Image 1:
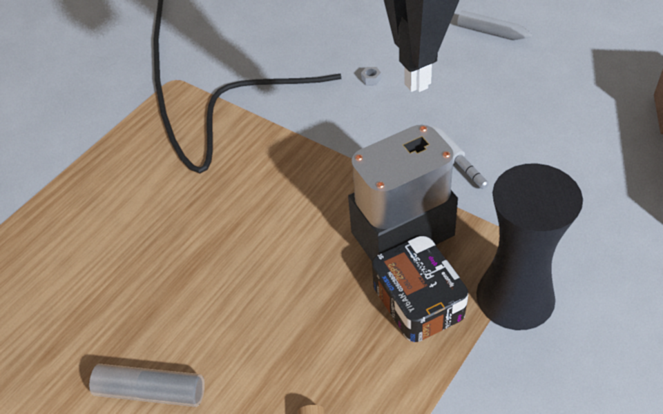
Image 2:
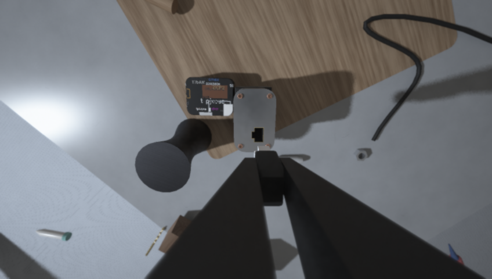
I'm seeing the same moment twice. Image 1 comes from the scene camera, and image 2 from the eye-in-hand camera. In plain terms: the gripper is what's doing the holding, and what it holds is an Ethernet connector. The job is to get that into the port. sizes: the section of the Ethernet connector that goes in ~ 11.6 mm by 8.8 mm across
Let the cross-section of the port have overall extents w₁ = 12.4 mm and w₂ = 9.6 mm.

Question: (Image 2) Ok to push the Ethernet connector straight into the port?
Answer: Yes. It's lined up and straight, so push it straight in.
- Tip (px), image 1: (417, 84)
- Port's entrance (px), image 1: (416, 144)
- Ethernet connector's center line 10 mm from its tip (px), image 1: (417, 69)
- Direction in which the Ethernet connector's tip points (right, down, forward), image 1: [0.07, 0.63, 0.77]
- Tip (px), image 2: (263, 154)
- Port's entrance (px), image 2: (258, 135)
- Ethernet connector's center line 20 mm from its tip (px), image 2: (266, 168)
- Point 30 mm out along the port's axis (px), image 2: (261, 146)
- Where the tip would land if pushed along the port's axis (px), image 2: (258, 135)
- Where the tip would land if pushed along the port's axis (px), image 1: (416, 144)
